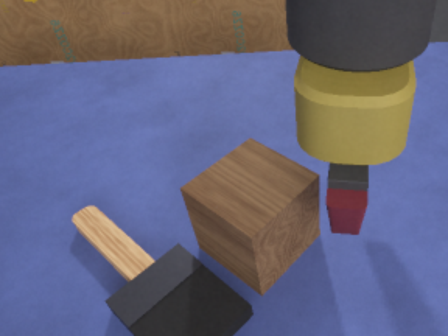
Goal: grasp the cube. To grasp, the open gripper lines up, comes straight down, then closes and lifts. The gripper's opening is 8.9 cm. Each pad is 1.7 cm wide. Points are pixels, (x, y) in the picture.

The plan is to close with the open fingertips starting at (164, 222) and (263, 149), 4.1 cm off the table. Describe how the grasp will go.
It's held firmly, and lifts cleanly.
